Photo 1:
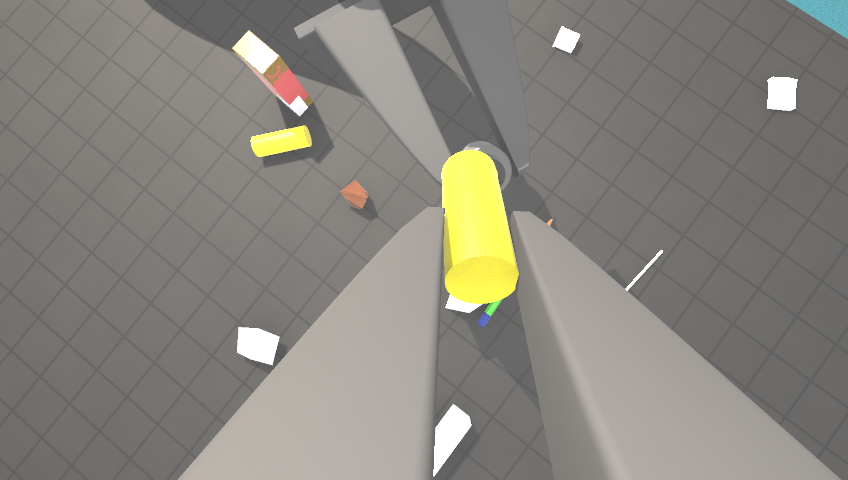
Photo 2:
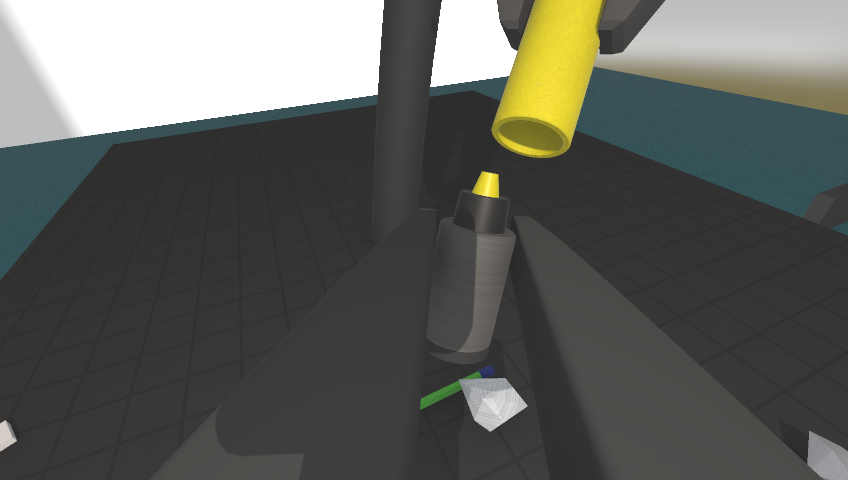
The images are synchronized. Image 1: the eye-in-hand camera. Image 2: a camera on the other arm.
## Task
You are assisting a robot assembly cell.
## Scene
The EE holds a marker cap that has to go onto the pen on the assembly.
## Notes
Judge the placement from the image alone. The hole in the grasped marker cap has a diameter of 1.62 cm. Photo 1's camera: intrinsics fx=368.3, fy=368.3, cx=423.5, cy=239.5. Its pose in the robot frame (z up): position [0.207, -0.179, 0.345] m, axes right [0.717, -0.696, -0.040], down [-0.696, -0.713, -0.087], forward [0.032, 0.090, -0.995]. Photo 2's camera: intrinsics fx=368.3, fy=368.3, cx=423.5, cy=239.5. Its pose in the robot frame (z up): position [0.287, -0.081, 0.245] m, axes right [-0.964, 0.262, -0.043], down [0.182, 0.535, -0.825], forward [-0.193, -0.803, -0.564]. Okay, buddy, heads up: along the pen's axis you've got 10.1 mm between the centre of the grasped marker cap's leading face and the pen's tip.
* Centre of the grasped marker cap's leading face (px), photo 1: (468, 173)
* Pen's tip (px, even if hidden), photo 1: (490, 177)
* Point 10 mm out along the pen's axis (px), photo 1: (493, 182)
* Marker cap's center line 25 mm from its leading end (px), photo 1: (474, 218)
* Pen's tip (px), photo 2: (490, 172)
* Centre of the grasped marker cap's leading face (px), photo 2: (529, 138)
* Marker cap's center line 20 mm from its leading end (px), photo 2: (551, 70)
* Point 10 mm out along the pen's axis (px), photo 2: (498, 135)
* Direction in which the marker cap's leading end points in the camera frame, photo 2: [-0.33, 0.93, -0.17]
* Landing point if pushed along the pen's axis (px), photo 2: (519, 179)
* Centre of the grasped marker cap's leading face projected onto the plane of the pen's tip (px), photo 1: (467, 169)
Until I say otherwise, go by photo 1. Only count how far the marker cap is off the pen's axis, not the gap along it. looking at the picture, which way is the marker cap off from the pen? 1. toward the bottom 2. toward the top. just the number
2
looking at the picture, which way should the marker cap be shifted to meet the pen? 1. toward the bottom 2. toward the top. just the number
1
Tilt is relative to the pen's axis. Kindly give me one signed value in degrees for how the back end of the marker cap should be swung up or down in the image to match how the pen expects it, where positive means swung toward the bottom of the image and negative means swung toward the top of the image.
-25°
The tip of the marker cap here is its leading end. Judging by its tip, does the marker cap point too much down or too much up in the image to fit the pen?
up
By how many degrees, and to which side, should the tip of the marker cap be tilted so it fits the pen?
2° to the right
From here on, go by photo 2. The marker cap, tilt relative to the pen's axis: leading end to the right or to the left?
Left
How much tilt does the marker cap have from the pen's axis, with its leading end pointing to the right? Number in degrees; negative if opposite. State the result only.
-5
